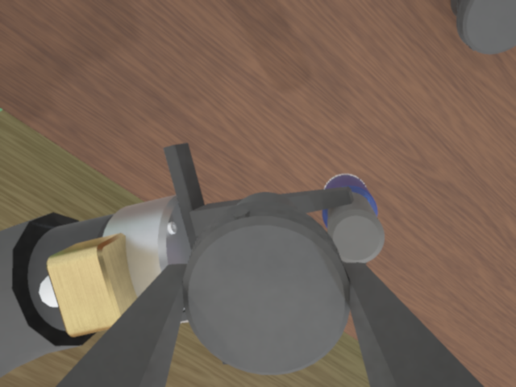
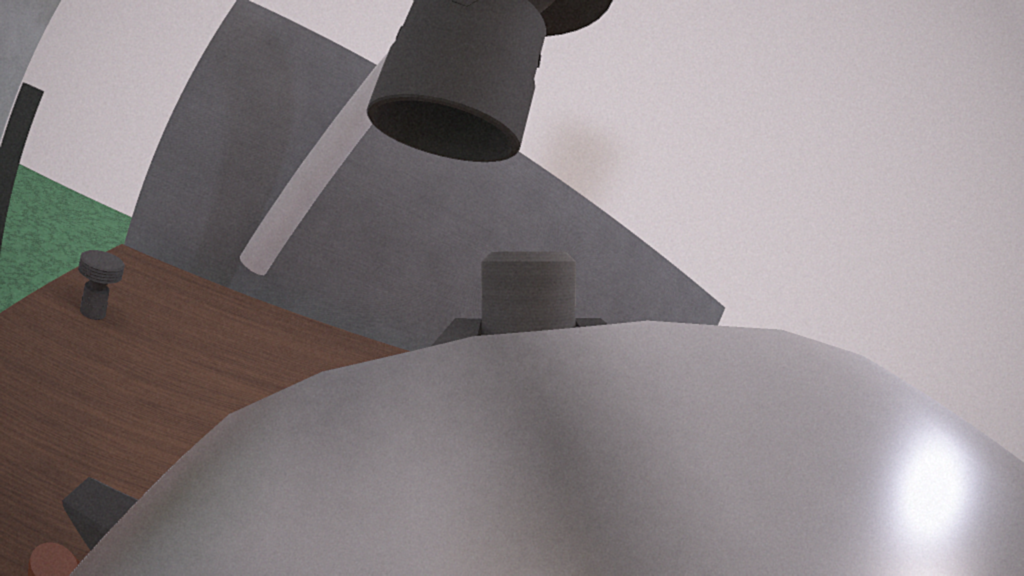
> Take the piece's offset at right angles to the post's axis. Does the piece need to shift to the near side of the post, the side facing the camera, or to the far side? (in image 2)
far
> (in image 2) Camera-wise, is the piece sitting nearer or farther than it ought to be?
nearer
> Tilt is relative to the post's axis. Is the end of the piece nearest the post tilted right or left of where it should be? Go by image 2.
left
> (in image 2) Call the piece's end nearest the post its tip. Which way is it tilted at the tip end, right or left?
left
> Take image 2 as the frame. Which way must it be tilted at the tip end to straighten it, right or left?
right
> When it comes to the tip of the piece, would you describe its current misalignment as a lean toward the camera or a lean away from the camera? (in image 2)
Toward
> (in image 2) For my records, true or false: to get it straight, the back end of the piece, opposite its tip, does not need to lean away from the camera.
True
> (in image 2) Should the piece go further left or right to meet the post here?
right
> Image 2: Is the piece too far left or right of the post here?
left
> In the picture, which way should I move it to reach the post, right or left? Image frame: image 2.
right
